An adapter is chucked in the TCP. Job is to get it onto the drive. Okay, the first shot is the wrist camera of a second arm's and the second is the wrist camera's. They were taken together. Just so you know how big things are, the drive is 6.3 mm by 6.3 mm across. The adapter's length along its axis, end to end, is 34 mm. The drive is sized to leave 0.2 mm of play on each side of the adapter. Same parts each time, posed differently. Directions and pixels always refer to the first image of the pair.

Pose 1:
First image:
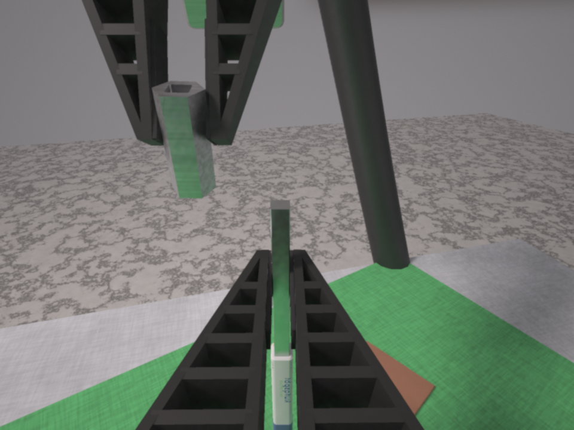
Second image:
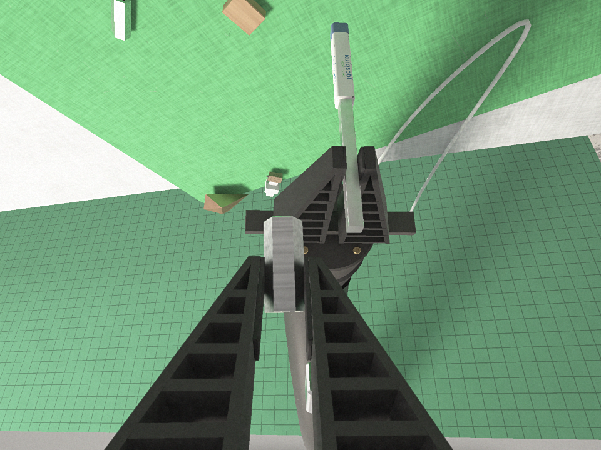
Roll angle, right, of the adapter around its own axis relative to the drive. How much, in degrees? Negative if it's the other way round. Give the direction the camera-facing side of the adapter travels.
1

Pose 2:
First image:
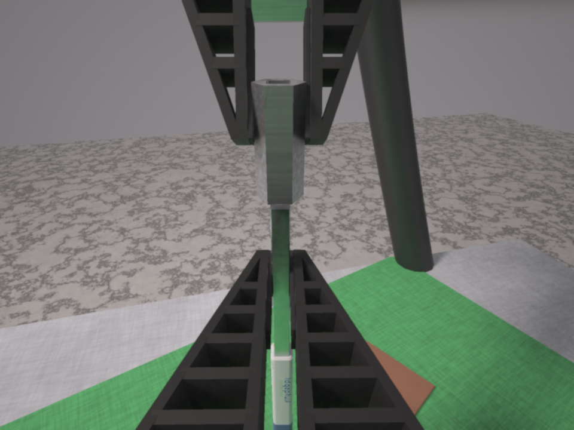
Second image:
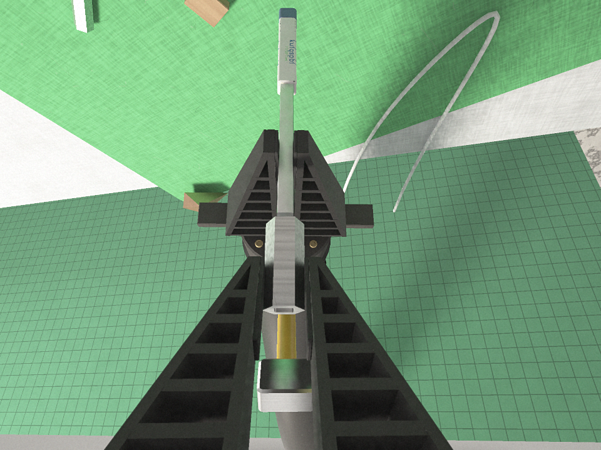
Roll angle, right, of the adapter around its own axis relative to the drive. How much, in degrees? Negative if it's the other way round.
0

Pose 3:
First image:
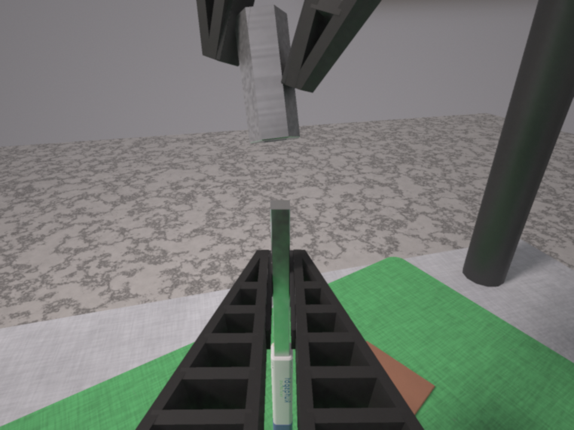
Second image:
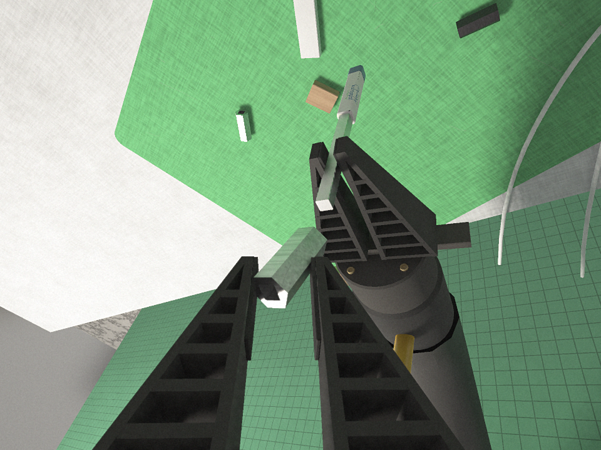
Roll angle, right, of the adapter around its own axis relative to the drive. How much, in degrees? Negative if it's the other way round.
3

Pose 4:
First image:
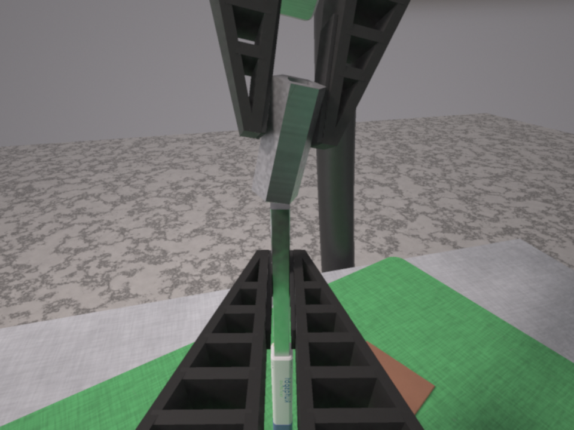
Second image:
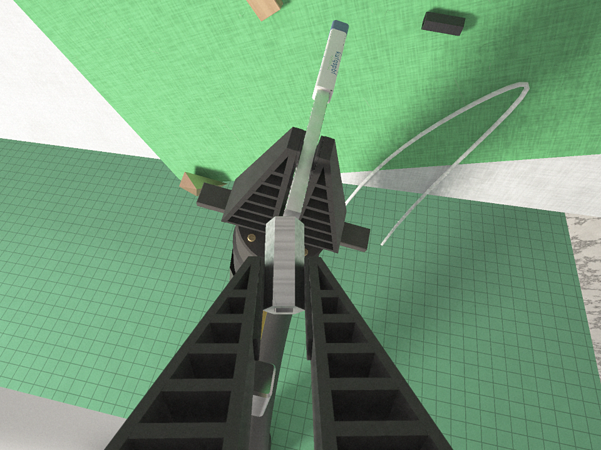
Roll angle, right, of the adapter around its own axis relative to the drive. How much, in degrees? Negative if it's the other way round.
9

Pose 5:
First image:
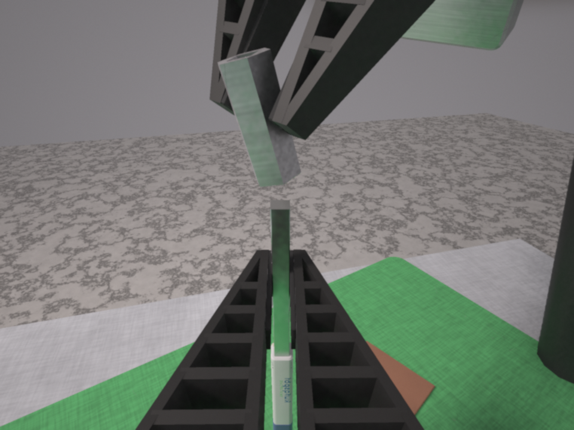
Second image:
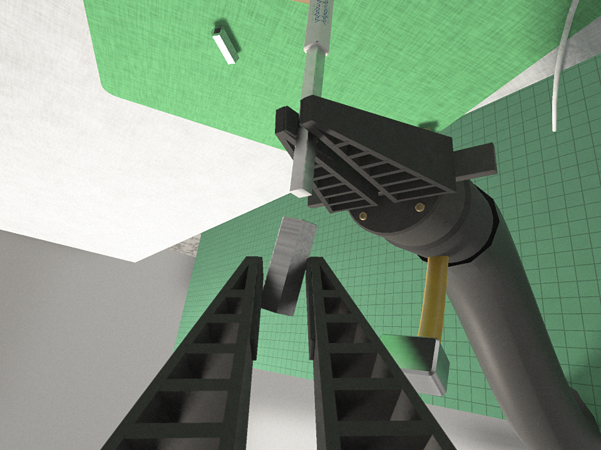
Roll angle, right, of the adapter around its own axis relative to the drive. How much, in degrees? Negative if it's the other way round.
-16
